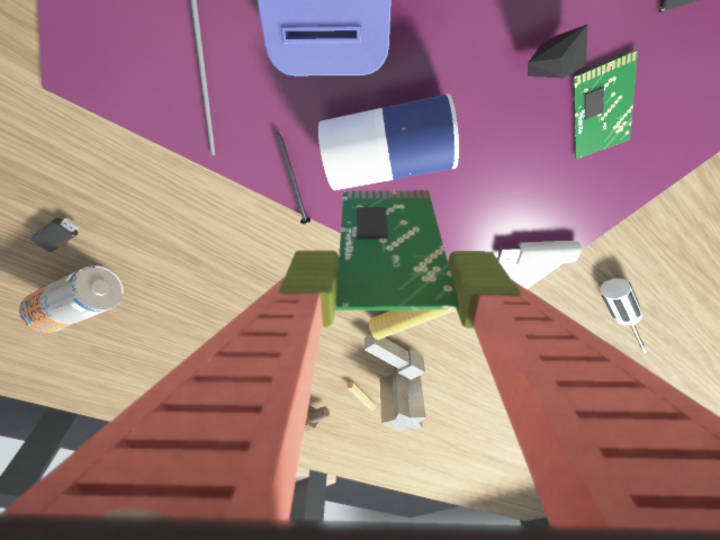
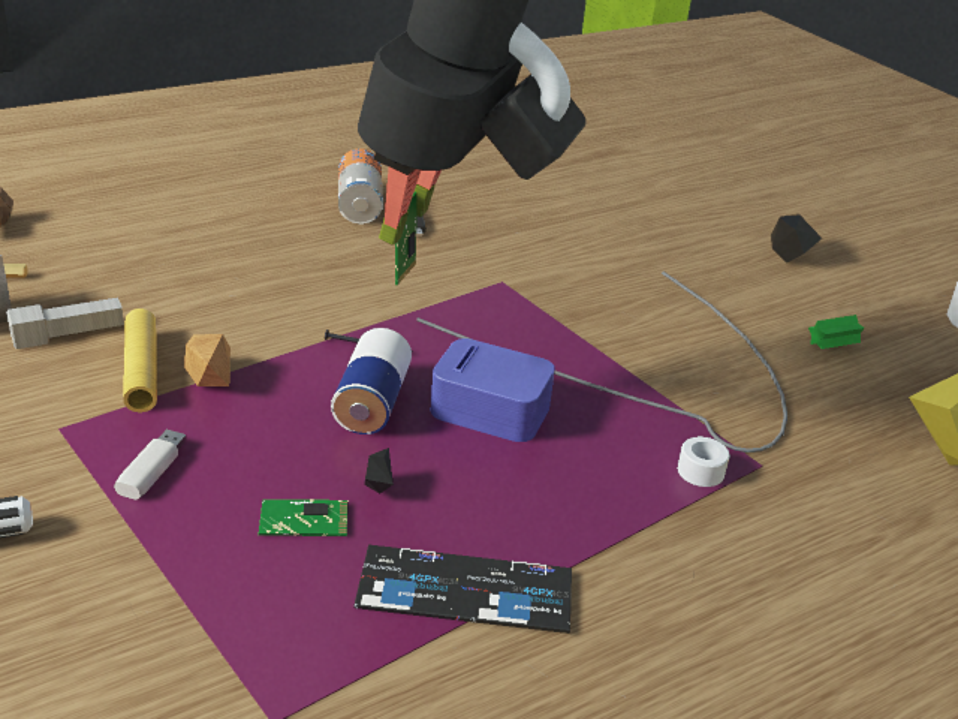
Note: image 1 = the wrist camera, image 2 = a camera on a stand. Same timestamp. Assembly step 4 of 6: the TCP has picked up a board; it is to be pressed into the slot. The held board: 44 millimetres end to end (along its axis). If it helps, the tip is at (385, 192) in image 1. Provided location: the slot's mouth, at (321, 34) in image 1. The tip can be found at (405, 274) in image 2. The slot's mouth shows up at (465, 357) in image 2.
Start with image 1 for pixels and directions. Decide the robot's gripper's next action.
Move the board 22.5 mm left and 30.5 mm up in the image. Then slide it straight in.
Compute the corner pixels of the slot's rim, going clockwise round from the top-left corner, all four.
(284, 31), (357, 30), (357, 38), (285, 39)
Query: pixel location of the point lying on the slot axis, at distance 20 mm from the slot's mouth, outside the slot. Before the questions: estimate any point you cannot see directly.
(315, 45)
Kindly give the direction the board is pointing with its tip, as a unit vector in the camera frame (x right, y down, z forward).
[0.00, -0.71, 0.70]
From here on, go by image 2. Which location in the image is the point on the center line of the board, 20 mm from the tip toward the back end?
(405, 241)
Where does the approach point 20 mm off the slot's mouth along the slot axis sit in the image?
(468, 328)
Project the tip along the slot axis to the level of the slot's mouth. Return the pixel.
(401, 363)
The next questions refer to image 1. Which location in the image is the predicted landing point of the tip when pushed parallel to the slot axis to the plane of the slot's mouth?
(379, 122)
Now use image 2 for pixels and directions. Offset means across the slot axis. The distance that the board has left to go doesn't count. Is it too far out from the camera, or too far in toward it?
Too far in toward the camera, 10.3 mm.
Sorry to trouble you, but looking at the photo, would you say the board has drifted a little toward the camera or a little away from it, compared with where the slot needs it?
toward
